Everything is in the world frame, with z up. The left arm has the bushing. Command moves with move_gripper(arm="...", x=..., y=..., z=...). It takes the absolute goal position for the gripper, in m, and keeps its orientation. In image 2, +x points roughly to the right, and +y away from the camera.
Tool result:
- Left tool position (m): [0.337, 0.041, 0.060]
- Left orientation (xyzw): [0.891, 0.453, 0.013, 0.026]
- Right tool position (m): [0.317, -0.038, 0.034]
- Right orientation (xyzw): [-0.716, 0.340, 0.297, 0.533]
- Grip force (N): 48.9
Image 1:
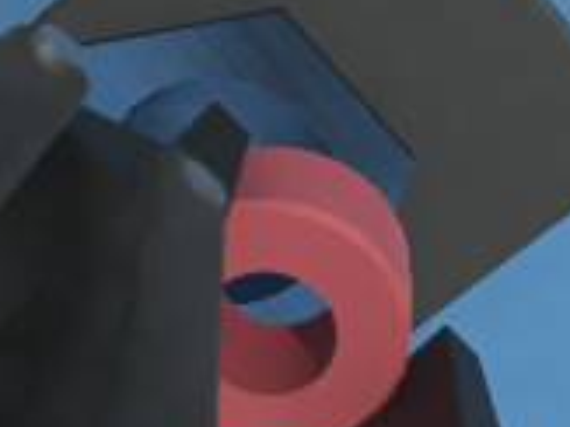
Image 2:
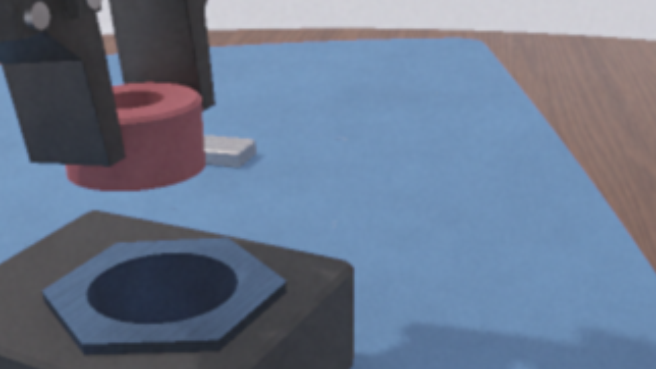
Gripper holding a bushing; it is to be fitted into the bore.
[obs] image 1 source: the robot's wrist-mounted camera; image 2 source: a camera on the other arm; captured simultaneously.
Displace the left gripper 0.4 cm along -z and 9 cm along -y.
move_gripper(arm="left", x=0.337, y=-0.049, z=0.056)

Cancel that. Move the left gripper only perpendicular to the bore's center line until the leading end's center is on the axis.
move_gripper(arm="left", x=0.339, y=0.031, z=0.060)
